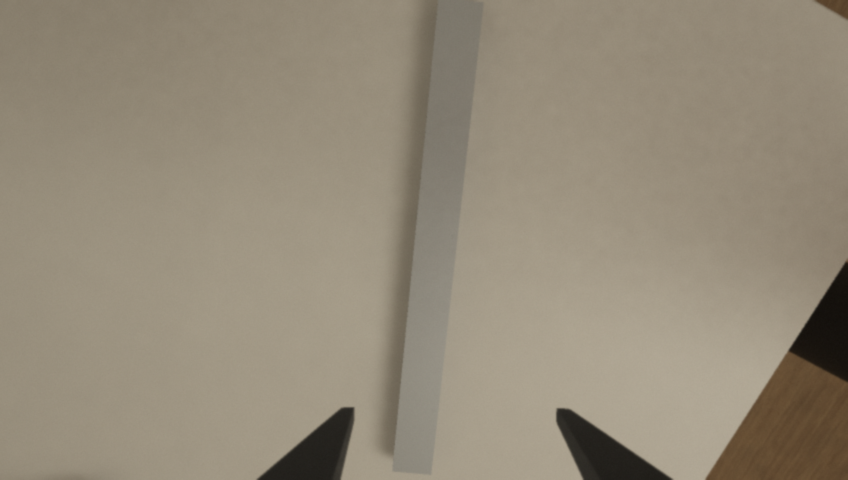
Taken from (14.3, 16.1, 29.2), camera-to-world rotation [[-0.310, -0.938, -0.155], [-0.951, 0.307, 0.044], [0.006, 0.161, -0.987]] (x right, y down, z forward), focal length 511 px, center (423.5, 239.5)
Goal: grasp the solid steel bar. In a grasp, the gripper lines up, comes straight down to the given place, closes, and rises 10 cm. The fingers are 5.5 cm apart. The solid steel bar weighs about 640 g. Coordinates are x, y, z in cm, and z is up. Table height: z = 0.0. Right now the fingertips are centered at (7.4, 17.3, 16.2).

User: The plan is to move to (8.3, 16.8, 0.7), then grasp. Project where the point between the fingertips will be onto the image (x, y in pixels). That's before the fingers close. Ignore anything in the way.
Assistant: (440, 262)

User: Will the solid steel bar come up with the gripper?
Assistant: Yes
